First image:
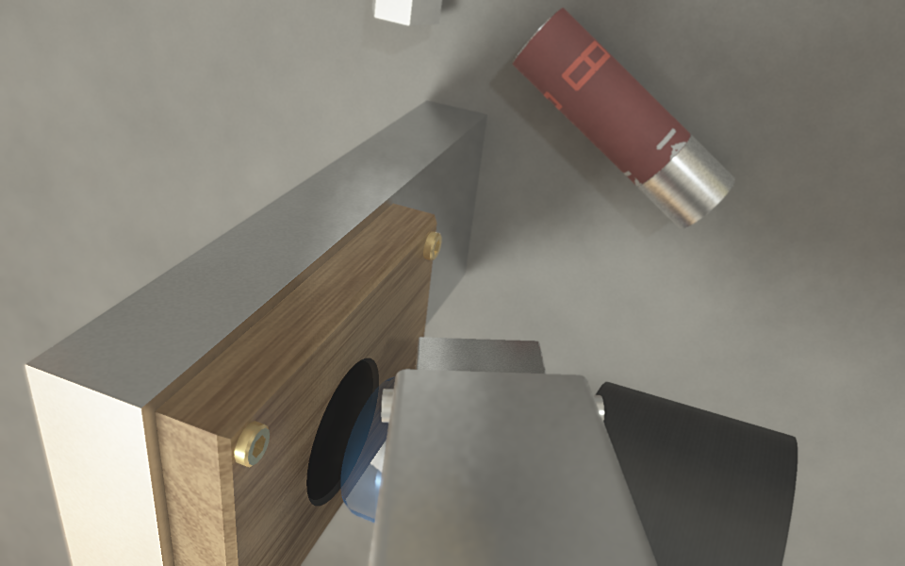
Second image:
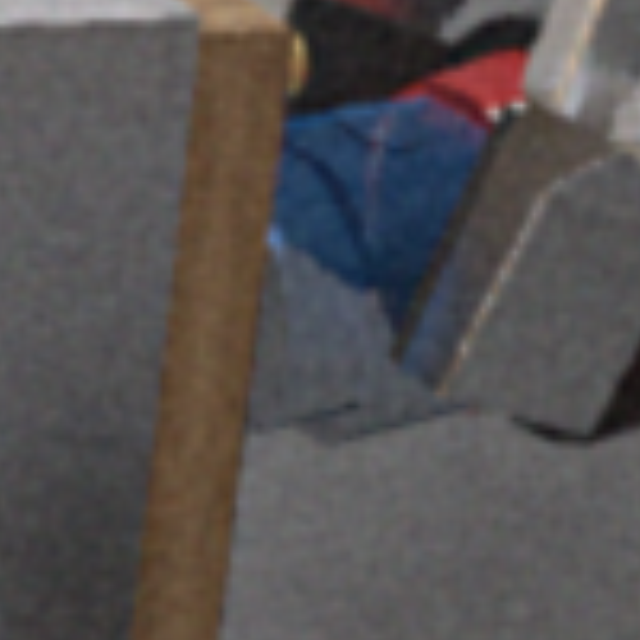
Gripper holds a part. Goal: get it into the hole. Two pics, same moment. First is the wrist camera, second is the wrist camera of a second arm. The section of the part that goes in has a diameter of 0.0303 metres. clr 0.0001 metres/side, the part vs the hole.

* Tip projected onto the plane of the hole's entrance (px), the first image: (345, 430)
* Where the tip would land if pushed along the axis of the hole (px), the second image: (158, 307)
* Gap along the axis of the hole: 8 mm
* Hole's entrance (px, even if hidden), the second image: (158, 307)
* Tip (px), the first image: (377, 442)
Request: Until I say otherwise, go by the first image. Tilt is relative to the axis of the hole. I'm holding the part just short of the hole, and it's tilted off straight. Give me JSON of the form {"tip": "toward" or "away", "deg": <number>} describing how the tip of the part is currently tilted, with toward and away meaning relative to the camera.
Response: {"tip": "away", "deg": 6}
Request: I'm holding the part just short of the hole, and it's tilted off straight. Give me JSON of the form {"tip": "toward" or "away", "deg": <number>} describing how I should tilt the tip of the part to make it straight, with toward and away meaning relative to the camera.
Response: {"tip": "toward", "deg": 6}
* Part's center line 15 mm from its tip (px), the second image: (337, 274)
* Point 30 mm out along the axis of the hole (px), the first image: (477, 478)
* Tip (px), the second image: (221, 300)
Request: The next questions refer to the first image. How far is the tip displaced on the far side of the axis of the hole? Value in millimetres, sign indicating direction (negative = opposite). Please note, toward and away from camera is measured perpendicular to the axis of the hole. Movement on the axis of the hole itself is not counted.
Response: 0
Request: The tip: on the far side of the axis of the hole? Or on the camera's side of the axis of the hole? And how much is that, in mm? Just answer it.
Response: 0 mm
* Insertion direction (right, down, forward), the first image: [-0.93, -0.27, 0.25]
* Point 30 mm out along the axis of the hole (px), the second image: (400, 281)
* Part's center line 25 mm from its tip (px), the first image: (487, 482)
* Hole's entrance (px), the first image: (345, 431)
